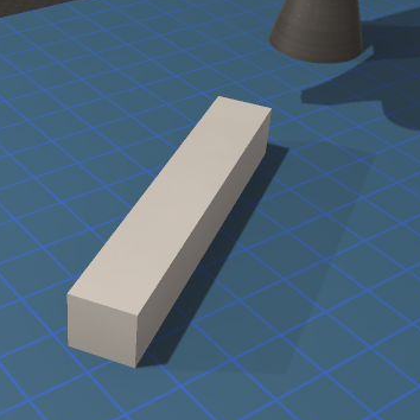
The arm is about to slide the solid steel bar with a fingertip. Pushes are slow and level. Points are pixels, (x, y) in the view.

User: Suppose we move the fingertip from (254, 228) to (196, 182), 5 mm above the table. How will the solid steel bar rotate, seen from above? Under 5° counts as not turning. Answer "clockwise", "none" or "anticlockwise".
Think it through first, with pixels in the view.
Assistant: In the view, it goes mostly left.
The center of mass is at (182, 211). Projected to the push's height, it's at (181, 226).
The push's line passes above the center of mass.
Pushing left, above the center of mass, turns it counterclockwise.
Answer: anticlockwise
